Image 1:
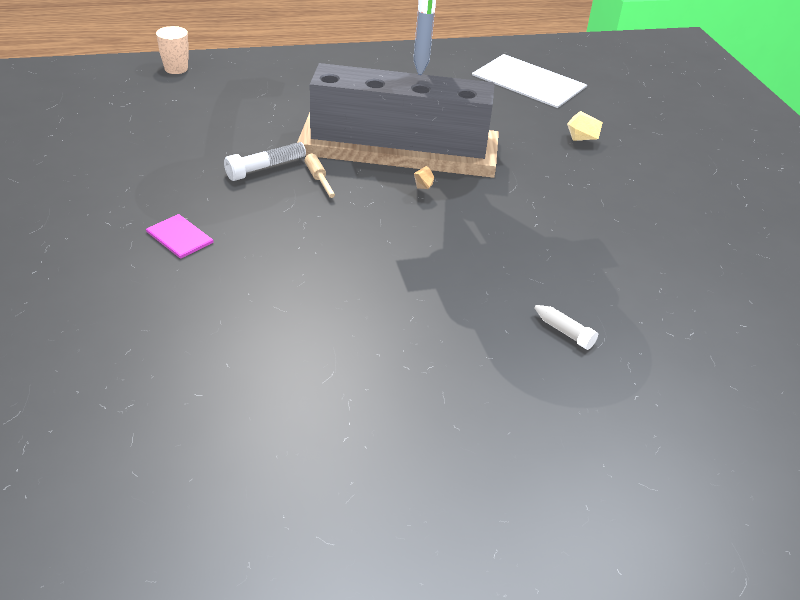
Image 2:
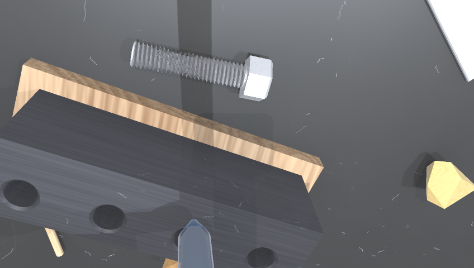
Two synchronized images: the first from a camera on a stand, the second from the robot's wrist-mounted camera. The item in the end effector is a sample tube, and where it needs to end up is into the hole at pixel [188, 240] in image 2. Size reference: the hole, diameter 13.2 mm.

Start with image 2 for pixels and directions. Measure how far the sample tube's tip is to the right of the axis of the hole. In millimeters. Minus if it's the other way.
1.9
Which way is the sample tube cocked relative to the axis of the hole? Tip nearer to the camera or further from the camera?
further
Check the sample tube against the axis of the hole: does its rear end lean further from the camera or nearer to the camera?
nearer
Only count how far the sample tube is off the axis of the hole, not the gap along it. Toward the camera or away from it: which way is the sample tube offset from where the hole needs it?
Toward
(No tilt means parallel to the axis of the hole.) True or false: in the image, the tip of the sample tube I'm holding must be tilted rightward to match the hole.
True
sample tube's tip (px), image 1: [420, 74]
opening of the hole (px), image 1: [420, 88]
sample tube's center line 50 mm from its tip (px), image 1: [426, 8]
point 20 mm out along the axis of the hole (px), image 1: [422, 63]
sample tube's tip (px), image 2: [193, 222]
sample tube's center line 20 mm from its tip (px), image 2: [195, 253]
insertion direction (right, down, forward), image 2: [-0.07, -0.46, 0.88]
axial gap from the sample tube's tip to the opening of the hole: 4.5 mm
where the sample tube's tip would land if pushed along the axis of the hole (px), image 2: [193, 215]
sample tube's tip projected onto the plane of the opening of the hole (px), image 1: [419, 79]
